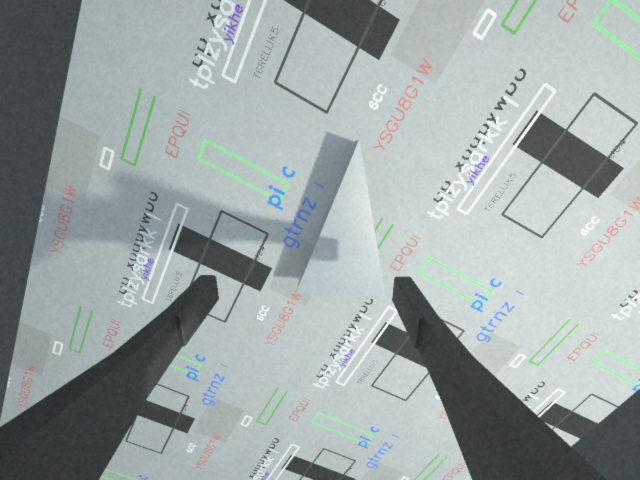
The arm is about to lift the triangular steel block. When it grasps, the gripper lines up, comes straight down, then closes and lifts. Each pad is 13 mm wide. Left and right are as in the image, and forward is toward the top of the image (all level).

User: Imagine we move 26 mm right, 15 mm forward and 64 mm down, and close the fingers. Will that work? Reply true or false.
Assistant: true

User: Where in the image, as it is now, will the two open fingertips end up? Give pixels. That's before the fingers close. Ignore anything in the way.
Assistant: (281, 230) and (408, 231)

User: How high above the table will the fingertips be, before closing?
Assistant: 14 mm

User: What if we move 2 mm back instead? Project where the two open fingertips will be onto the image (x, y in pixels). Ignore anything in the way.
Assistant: (218, 291) and (392, 292)

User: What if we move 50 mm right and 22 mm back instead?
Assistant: (307, 321) and (475, 322)
